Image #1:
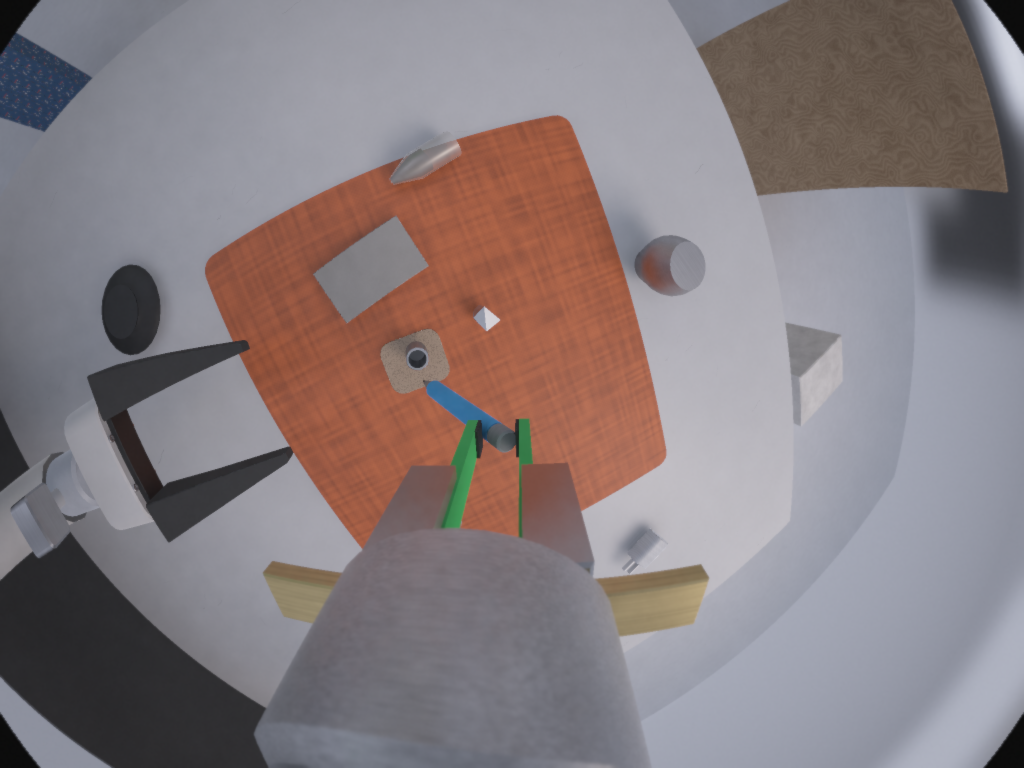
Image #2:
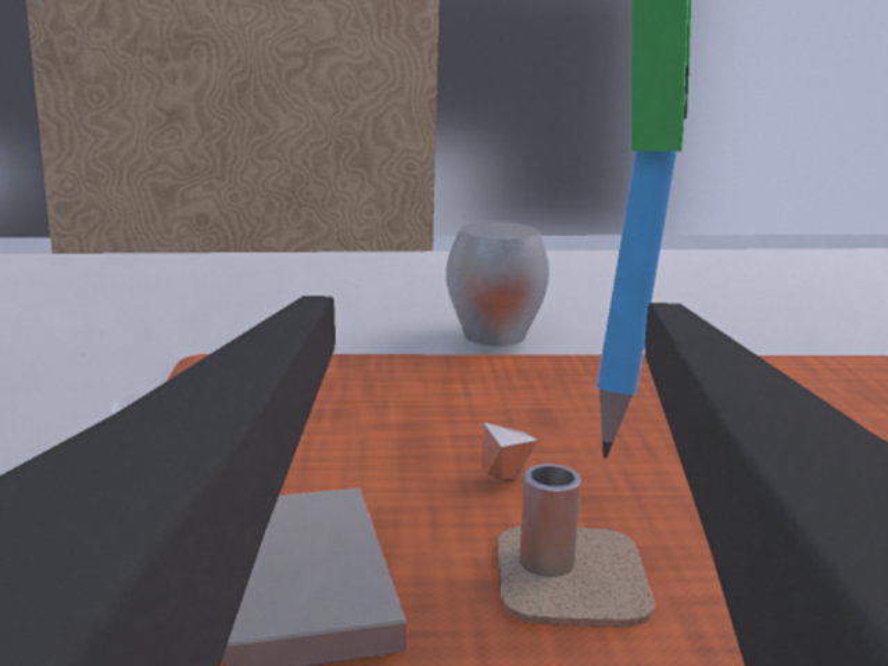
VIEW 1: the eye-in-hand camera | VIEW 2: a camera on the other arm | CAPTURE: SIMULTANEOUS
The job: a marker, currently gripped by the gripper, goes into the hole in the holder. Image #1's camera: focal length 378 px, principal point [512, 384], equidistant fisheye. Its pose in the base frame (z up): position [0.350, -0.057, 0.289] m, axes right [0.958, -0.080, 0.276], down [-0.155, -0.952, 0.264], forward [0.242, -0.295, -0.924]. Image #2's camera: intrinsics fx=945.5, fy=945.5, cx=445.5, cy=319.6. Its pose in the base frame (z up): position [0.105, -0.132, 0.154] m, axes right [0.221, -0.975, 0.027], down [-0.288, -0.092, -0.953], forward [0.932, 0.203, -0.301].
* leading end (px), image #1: [423, 380]
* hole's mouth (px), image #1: [417, 359]
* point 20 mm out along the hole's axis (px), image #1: [418, 365]
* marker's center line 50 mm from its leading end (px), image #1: [455, 404]
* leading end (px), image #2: [604, 458]
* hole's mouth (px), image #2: [552, 476]
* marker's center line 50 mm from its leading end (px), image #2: [634, 283]
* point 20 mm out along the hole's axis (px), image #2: [556, 411]
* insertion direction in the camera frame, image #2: [-0.03, 0.95, 0.30]
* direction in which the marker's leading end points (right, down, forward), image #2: [-0.16, 0.99, 0.02]
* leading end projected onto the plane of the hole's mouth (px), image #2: [603, 479]
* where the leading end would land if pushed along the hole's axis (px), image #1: [423, 378]
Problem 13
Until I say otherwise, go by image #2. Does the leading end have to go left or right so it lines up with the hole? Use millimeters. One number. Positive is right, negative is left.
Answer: -14.3
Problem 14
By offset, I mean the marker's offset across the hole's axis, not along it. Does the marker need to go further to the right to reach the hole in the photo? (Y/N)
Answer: N
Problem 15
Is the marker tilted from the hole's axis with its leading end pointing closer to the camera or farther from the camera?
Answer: closer
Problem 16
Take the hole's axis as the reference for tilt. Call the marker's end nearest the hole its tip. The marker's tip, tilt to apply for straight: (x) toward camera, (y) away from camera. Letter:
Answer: y
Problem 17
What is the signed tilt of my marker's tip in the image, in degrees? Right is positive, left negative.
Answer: -5°
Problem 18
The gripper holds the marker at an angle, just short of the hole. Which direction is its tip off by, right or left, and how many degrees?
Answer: Left, 5 degrees
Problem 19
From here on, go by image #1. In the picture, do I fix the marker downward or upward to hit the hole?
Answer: Fix it upward in the picture.
